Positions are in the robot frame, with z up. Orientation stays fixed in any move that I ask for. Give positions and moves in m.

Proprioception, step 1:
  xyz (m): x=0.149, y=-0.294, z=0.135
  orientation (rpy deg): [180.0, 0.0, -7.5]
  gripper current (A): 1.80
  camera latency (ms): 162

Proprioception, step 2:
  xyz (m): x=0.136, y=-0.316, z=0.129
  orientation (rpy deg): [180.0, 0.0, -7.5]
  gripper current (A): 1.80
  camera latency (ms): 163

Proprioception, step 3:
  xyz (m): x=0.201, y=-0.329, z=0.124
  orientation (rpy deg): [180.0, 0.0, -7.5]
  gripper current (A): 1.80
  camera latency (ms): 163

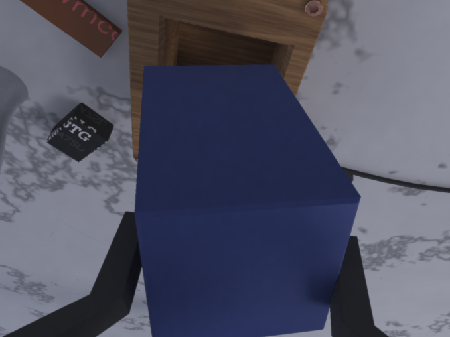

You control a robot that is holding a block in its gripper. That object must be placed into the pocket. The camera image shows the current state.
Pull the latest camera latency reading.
163 ms

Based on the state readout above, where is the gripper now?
x=0.201, y=-0.329, z=0.124

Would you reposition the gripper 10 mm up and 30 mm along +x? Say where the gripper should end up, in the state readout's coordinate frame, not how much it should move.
x=0.231, y=-0.329, z=0.134

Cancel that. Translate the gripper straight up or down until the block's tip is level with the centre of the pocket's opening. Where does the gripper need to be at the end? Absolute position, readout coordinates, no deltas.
x=0.201, y=-0.329, z=0.101
